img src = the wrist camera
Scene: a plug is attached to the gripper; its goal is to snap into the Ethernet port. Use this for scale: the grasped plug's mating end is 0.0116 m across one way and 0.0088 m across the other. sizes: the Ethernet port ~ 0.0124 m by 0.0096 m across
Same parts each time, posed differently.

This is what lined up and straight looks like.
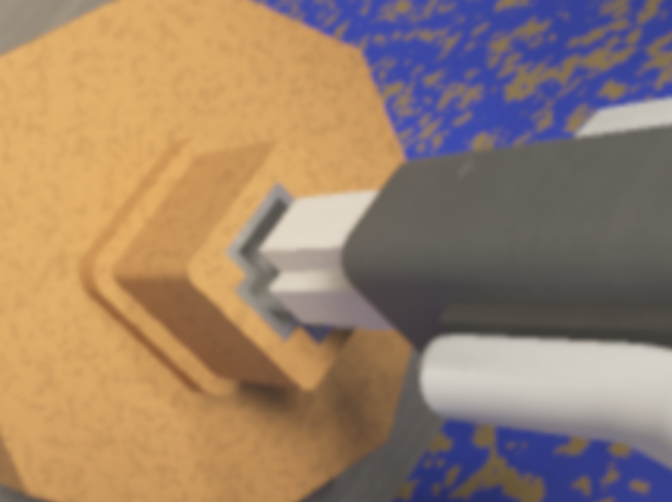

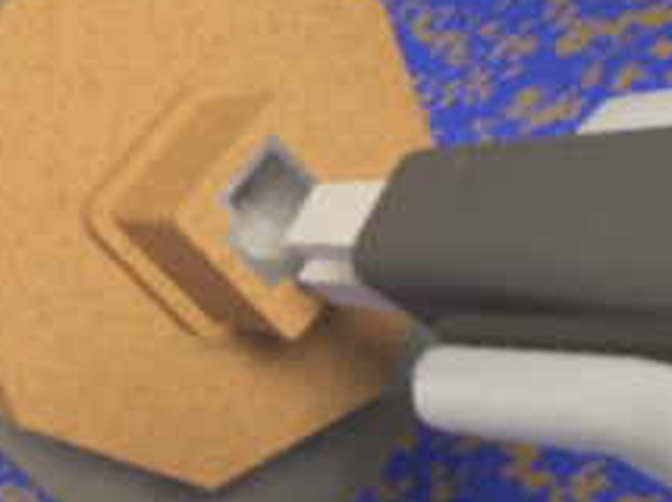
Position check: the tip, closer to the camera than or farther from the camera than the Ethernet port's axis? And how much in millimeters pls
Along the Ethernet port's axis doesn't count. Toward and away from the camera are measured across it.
farther, 3.3 mm

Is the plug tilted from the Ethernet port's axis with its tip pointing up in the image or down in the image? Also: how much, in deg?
down, 1°

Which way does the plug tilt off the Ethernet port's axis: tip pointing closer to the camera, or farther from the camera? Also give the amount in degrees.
farther, 2°
